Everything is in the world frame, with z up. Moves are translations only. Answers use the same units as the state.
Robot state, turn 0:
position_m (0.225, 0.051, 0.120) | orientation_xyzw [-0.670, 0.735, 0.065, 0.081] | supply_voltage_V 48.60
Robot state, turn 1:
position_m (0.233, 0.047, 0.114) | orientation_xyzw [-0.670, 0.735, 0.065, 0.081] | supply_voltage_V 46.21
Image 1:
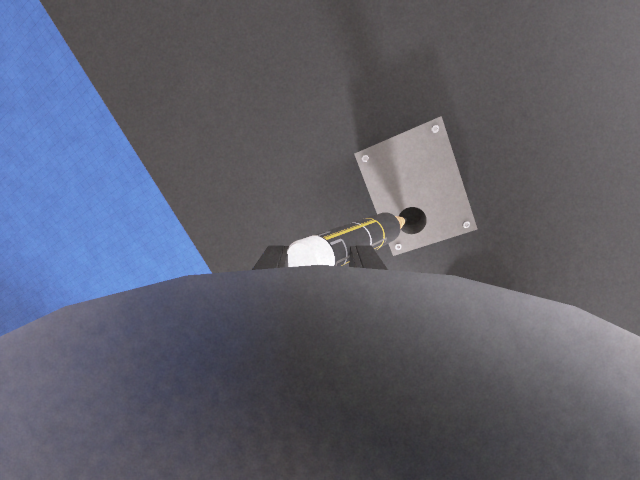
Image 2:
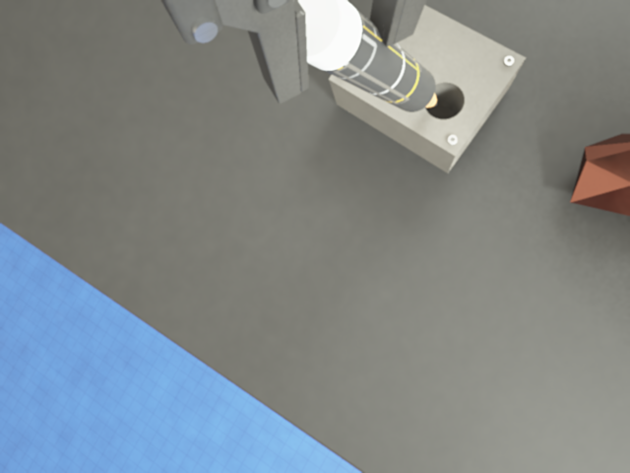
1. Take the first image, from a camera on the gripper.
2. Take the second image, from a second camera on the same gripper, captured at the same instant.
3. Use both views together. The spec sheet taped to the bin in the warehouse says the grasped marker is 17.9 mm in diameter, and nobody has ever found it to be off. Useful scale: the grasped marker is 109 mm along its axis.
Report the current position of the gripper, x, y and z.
(0.233, 0.047, 0.114)
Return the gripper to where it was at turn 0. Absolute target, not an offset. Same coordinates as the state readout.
(0.225, 0.051, 0.120)
